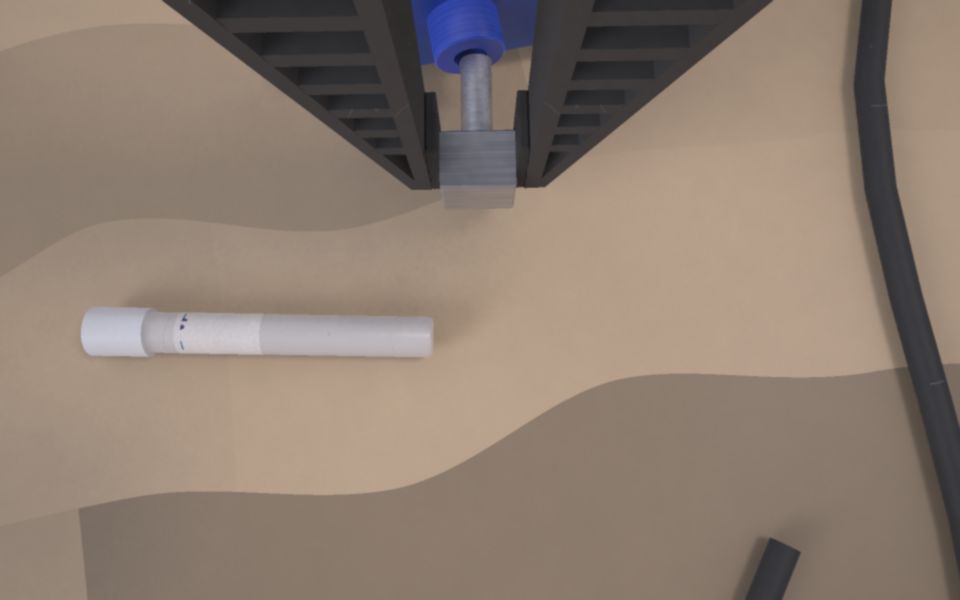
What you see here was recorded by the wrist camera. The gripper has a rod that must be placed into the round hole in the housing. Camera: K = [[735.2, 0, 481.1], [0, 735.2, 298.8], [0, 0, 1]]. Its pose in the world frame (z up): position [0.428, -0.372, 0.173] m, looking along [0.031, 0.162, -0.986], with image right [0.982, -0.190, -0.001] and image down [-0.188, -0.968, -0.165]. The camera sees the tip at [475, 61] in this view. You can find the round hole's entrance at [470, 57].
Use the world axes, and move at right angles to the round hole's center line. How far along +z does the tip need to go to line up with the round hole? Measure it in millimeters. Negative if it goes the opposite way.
1
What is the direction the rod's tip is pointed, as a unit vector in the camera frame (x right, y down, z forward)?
[-0.02, -0.99, 0.17]
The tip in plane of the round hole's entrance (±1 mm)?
yes
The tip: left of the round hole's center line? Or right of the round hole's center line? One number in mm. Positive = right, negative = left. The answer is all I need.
1
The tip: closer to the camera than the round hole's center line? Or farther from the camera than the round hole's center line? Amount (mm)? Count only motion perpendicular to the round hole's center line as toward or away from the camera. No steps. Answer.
farther, 1 mm
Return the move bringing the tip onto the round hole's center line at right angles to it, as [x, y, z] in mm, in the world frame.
[-1.1, 0.0, 1.0]
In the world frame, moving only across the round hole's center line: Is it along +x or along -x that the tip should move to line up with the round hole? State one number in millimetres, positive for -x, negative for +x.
1
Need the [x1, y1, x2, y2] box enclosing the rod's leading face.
[460, 53, 491, 69]
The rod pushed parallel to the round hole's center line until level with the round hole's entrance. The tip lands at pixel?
[475, 58]
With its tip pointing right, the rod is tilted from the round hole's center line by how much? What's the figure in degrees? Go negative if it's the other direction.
10
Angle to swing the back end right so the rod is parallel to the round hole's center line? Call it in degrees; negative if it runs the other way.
10
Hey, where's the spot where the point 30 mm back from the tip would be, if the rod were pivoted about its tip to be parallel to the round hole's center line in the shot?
[503, 193]
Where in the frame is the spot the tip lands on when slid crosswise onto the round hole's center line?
[470, 60]
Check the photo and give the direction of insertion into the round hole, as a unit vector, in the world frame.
[0.00, 1.00, 0.00]
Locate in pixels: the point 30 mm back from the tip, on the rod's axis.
[478, 196]
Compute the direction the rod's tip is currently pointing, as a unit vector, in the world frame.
[0.17, 0.99, -0.01]
